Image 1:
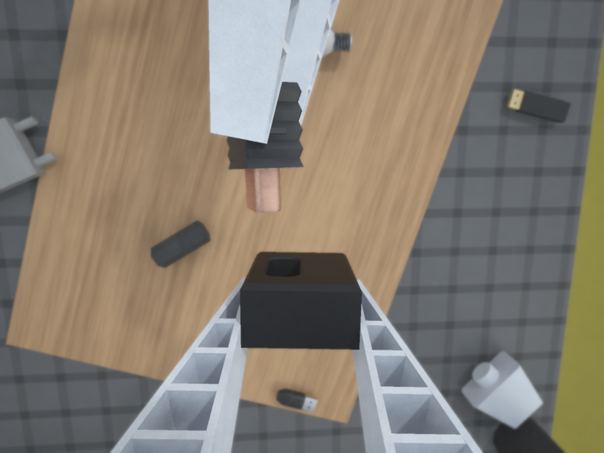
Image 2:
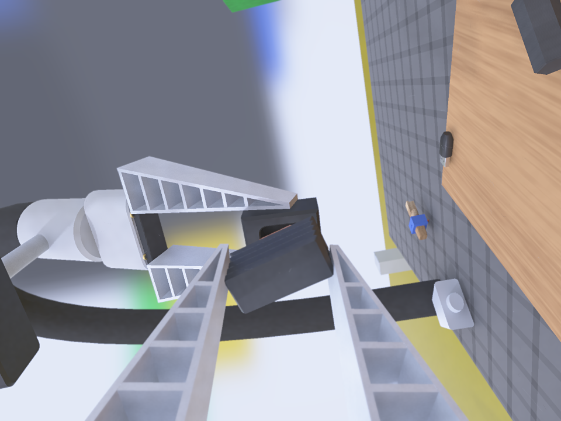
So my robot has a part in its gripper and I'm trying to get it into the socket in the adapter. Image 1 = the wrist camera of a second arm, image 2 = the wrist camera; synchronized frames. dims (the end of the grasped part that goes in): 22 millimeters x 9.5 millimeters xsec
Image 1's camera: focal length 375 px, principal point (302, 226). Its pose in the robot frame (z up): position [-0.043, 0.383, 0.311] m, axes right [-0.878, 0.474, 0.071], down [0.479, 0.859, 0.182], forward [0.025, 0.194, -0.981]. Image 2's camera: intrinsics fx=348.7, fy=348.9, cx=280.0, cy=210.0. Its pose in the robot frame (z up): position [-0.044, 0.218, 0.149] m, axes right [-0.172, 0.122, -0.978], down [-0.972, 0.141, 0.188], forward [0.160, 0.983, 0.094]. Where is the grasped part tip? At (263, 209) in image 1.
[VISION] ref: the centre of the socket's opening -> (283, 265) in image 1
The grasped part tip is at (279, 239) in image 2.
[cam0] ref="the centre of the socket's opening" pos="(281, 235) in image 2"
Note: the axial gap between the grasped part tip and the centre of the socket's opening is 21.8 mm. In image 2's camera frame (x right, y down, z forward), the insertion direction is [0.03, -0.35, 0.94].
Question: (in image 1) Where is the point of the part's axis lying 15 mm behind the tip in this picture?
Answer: (261, 169)

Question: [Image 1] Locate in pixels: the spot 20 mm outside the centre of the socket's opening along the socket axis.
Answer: (284, 214)

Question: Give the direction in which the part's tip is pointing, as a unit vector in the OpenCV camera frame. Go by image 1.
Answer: [0.03, 0.99, 0.15]

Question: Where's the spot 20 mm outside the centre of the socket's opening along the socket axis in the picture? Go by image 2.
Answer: (281, 251)

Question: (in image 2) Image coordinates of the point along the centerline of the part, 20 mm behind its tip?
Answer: (278, 255)

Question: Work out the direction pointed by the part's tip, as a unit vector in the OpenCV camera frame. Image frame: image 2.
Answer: [0.00, -0.31, 0.95]

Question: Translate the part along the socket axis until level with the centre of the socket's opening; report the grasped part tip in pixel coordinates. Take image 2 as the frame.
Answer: (280, 222)

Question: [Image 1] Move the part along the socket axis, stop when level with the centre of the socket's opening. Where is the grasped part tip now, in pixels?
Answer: (263, 265)

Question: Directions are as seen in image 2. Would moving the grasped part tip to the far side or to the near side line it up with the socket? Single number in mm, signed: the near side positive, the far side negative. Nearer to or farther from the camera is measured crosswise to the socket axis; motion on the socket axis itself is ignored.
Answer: -7.8

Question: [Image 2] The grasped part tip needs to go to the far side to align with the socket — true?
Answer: yes

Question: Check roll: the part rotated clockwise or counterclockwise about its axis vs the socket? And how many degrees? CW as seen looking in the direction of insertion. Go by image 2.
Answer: 18° counterclockwise

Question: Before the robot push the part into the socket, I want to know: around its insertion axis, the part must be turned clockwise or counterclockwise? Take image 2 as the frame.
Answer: Clockwise

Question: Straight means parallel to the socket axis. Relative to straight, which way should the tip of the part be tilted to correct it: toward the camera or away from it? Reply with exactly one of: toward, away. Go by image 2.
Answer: toward

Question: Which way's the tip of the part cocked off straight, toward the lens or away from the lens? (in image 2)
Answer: Away

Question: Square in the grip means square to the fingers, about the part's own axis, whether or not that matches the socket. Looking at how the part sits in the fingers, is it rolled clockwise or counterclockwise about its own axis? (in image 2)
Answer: counterclockwise
